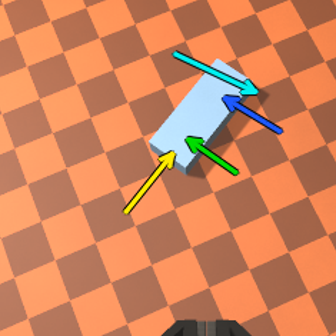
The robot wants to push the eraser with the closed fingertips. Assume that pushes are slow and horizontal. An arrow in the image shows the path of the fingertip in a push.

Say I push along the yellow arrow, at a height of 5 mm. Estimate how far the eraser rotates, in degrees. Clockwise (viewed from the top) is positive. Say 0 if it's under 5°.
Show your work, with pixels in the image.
The push goes from (126, 211) to (172, 154).
In the image, it goes mostly up.
The center of mass is at (201, 116).
The push's line passes through the center of mass.
Pushing up, through the center of mass, slides it with almost no turn.
Answer: 0
